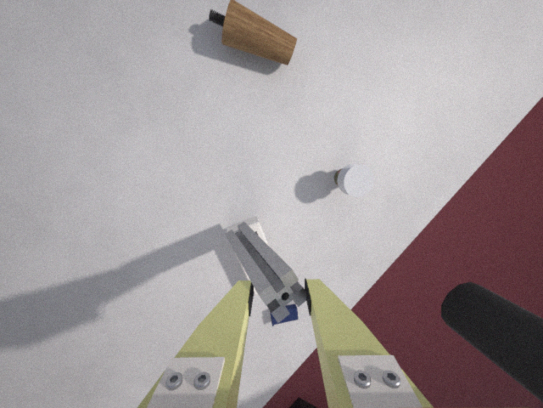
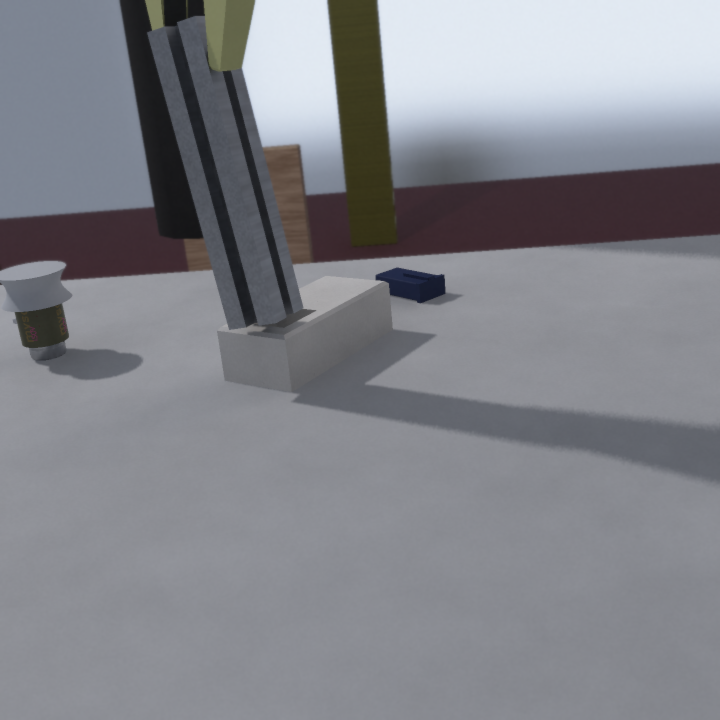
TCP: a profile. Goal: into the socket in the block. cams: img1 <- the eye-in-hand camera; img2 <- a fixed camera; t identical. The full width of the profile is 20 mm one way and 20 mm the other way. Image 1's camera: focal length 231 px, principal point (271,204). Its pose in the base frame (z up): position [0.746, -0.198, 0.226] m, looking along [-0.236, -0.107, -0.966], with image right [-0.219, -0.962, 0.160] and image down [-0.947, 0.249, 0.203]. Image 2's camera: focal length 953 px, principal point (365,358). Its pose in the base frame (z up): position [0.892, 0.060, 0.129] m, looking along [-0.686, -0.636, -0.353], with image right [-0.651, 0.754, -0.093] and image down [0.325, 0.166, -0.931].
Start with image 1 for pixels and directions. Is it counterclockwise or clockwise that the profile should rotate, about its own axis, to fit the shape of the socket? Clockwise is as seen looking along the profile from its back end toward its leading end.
clockwise
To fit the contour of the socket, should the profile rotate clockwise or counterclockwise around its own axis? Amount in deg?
9° clockwise
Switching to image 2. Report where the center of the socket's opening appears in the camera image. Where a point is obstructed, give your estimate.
(278,316)
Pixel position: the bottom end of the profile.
(266,318)
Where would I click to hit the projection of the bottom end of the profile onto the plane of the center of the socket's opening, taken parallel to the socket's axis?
(268,328)
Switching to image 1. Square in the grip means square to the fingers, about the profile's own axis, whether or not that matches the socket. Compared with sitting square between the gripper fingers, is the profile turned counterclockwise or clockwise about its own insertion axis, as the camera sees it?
Counterclockwise
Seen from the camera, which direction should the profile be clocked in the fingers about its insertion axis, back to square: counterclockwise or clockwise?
clockwise
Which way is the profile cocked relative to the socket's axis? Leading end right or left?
left
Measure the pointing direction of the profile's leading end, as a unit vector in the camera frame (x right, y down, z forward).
[-0.34, -0.16, 0.93]
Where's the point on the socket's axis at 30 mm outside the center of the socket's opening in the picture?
(253,258)
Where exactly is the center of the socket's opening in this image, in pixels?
(250,244)
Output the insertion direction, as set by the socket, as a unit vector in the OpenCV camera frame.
[-0.16, -0.20, 0.97]
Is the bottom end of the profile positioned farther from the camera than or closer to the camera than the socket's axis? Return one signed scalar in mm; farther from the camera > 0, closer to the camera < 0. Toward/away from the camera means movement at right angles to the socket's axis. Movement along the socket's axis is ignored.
-11.3
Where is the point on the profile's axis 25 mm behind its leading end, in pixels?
(246,245)
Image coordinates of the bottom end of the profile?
(240,236)
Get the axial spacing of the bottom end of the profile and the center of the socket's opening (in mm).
3.8
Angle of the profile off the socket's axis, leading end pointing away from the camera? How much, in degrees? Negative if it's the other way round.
1
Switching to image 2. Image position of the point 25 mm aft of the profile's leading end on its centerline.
(248,251)
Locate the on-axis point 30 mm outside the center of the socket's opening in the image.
(268,237)
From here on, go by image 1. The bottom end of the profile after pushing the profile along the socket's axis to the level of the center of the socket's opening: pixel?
(240,235)
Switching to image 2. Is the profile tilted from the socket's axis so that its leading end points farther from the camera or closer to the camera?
closer
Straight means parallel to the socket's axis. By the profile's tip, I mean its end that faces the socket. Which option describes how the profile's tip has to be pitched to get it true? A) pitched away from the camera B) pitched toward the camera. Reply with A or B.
A
